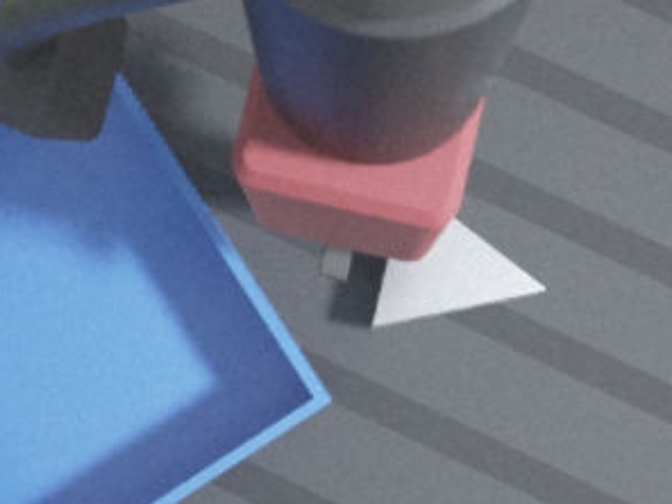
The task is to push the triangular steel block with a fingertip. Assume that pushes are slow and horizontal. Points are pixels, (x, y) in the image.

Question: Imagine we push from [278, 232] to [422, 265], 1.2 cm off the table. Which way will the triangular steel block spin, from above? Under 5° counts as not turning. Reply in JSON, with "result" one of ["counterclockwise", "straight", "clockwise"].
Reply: {"result": "straight"}
